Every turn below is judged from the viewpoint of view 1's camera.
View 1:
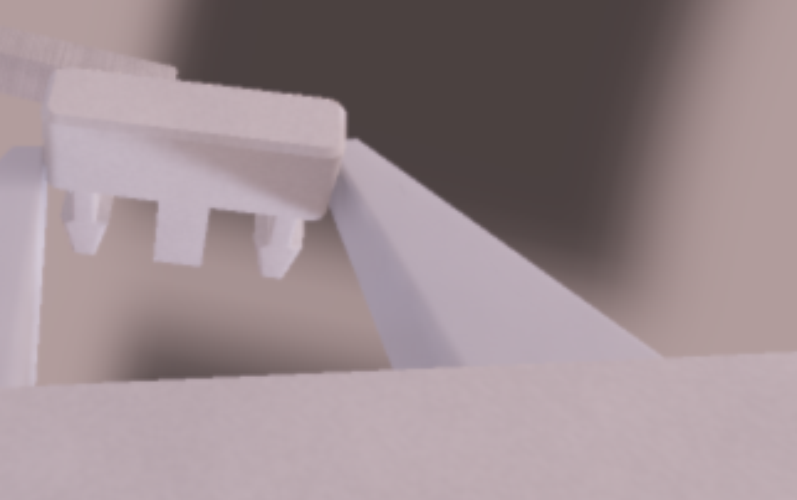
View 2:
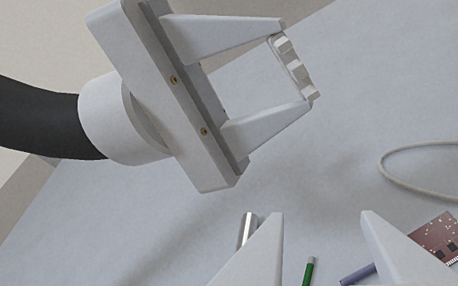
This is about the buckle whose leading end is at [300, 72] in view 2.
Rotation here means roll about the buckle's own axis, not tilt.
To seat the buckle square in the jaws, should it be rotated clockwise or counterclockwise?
Counterclockwise

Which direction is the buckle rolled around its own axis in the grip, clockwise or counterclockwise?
Clockwise
